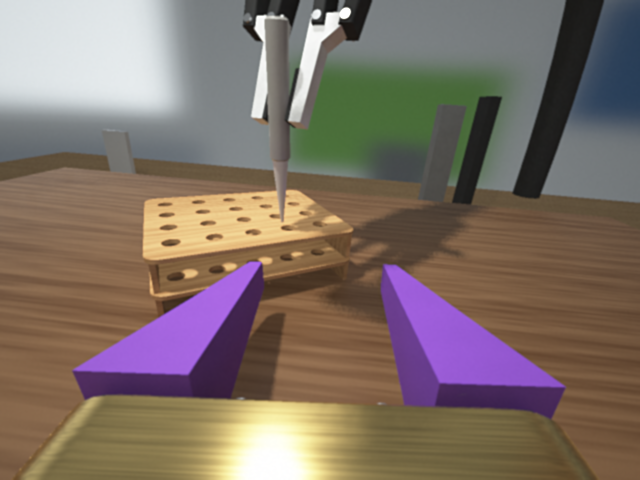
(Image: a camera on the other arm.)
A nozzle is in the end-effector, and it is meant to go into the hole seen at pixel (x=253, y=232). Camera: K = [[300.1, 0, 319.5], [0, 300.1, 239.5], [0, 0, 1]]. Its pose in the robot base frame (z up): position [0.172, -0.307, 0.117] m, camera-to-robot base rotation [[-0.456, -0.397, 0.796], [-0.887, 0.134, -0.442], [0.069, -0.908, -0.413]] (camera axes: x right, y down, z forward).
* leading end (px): [282, 222]
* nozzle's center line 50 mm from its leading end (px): [279, 142]
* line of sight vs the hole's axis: 67°
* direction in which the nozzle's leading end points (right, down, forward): [-0.04, 0.86, 0.51]
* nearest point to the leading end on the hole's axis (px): [253, 223]
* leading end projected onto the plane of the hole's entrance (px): [282, 230]

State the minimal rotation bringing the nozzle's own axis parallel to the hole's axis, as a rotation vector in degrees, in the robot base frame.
[4, 5, 0]

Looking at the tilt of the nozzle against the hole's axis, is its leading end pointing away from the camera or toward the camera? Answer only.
away

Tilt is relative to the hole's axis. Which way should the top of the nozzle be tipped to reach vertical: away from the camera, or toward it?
away

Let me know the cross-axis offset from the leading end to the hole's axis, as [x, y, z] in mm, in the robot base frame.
[2.6, 18.2, 0.0]

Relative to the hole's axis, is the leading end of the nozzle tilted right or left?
right

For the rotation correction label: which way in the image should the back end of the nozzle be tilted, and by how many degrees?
Right, 3°

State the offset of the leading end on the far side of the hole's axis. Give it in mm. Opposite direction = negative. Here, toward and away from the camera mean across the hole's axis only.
3.2

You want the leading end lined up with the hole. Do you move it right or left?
left

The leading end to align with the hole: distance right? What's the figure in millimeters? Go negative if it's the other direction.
-18.1

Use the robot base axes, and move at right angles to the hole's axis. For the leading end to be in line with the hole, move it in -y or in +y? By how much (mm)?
+y, 18.2 mm
